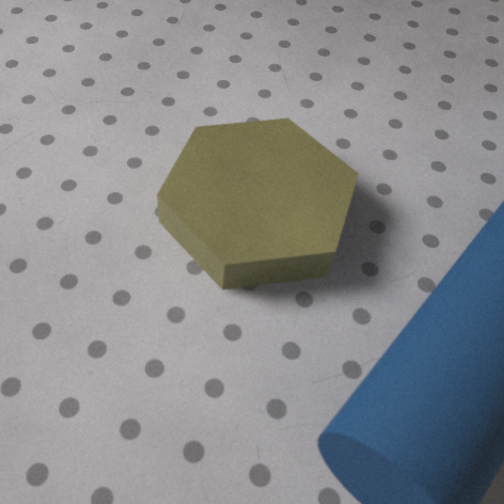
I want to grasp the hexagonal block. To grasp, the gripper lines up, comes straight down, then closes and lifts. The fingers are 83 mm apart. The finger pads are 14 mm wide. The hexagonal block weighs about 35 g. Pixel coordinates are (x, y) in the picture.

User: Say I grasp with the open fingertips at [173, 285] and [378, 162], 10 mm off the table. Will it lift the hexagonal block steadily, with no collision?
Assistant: Yes.
